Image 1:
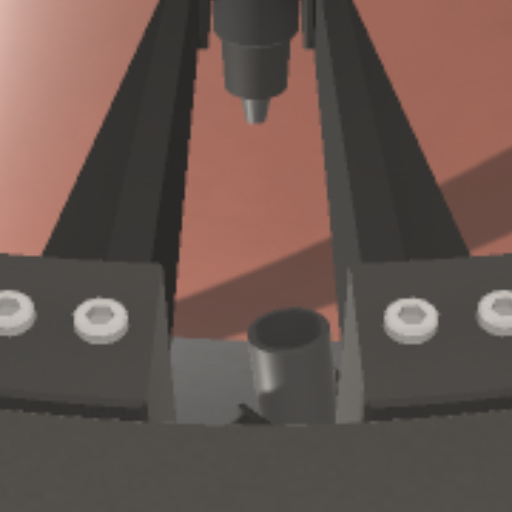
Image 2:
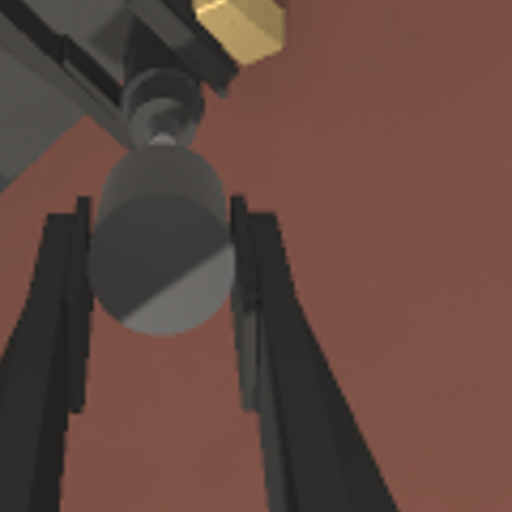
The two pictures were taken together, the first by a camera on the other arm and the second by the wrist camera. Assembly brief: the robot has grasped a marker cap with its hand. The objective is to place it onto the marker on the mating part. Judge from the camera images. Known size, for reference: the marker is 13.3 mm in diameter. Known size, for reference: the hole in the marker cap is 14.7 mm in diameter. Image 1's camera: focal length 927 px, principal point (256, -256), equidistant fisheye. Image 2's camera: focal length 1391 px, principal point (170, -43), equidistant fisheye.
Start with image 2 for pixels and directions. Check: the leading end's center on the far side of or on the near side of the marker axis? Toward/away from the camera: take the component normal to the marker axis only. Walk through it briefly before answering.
Image 2: leading end at (163, 203), marker at (163, 144)
Image 1: leading end at (288, 329), marker at (256, 119)
Let g be the gap along the axis, d the offset away from image 2's camera, and s the offset to the right in image 2
s ≈ -0.1 mm
In image 2 it looks 8.4 mm out along the axis: 0.36 g + 0.93 d = 8.4
In image 1 it looks 46.8 mm out along the axis: 0.86 g - 0.37 d - 0.34 s = 46.8
Solving: g = 49.9 mm, d = -10.3 mm
=> Near side

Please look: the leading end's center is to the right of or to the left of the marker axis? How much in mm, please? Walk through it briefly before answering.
Leading end at (163, 203), marker at (163, 144)
Gap along the axis ≈ 49.8 mm
Pushed straight on, it lands at (162, 90)
Its miss has a component of 0.5 px left
Scale that way ≈ 5.67 px/mm
Offset = 0.5 / 5.67 = 0.1 mm
=> Left, 0.1 mm

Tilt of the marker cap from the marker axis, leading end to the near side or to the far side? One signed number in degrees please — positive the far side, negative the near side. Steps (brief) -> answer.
If it were straight, the marker cap would be seen about 23° from end-on
It's seen about 13° from end-on
Its rear end leans 23 - 13 = 10° to the near side, so its leading end points to the far side
=> 10

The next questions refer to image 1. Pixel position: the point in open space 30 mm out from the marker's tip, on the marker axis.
(256, 239)

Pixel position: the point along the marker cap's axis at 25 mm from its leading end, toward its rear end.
(299, 413)

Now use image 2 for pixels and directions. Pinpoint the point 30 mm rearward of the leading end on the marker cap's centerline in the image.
(161, 259)

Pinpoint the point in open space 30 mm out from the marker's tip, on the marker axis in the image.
(163, 212)

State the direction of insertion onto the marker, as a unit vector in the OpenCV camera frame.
[-0.01, -0.23, 0.97]

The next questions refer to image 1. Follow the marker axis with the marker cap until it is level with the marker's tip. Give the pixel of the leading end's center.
(292, 138)

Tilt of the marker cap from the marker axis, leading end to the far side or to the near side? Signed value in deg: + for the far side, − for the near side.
8

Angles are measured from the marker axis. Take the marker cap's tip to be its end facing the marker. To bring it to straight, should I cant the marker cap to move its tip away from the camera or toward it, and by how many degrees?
Tip toward the camera, 8°
